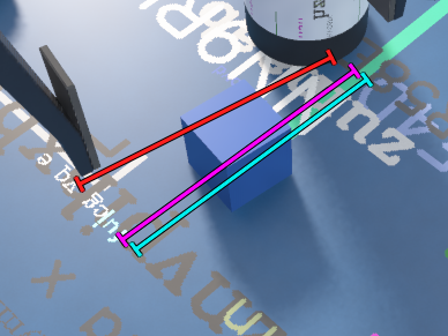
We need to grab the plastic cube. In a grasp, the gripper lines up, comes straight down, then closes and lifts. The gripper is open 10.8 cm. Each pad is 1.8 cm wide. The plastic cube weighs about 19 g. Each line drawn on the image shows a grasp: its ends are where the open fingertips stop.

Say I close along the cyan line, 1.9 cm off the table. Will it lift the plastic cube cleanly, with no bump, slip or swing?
Yes
